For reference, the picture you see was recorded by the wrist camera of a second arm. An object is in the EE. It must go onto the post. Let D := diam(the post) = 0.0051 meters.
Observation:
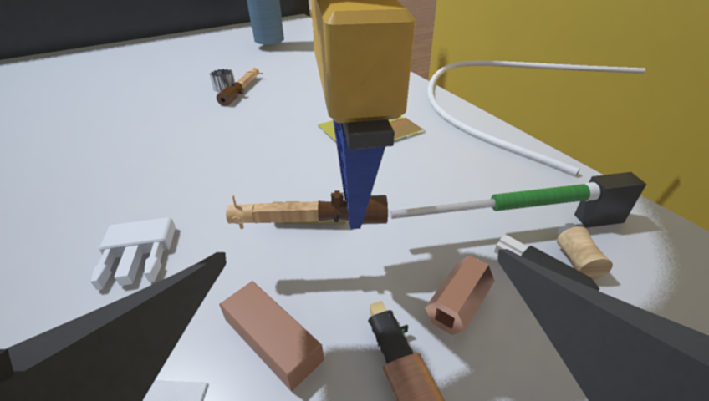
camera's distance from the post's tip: 22.5 cm
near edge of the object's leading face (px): [388, 208]
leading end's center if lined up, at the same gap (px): [379, 216]
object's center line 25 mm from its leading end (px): [338, 210]
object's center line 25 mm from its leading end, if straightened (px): [339, 214]
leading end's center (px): [386, 209]
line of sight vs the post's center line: 79°
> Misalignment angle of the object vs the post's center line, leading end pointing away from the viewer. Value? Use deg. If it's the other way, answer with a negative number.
-5
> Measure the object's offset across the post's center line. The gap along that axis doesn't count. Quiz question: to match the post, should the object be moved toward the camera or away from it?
Away from it
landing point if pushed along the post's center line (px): [399, 207]
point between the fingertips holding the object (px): [352, 214]
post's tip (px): [390, 215]
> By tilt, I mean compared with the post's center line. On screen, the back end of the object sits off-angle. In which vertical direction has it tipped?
Up
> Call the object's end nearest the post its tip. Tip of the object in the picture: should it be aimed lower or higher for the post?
higher
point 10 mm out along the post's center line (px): [374, 216]
